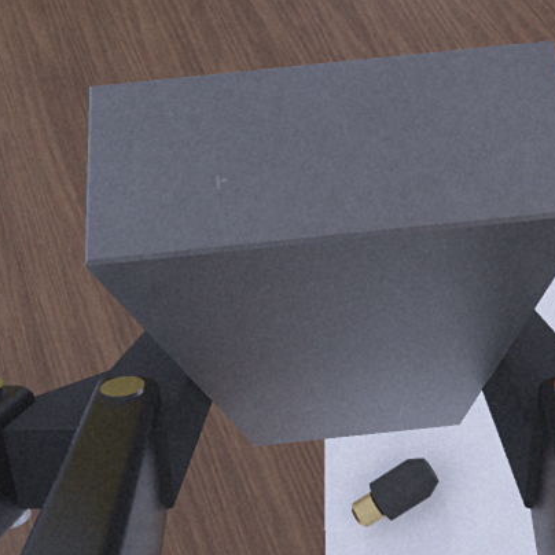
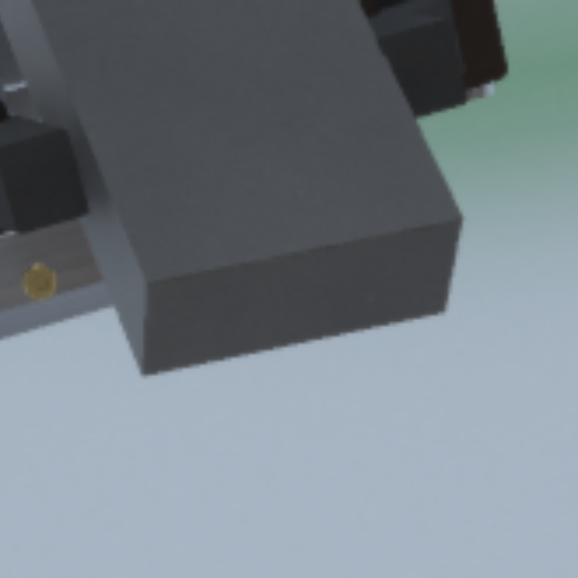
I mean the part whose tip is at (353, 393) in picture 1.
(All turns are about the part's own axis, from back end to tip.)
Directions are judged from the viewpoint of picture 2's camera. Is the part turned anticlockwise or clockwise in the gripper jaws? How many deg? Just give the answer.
5.7 degrees clockwise
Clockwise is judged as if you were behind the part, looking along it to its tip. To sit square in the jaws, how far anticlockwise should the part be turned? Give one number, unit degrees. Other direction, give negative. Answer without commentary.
-5.7
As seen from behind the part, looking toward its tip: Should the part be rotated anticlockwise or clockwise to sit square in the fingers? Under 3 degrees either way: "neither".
Clockwise
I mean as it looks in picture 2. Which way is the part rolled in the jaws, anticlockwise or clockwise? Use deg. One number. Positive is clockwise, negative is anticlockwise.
5.7
